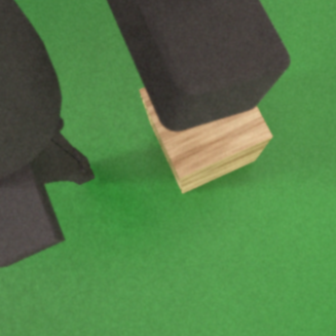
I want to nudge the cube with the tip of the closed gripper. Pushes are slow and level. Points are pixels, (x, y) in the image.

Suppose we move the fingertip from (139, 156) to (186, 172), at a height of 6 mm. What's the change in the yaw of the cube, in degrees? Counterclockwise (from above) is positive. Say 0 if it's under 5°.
16
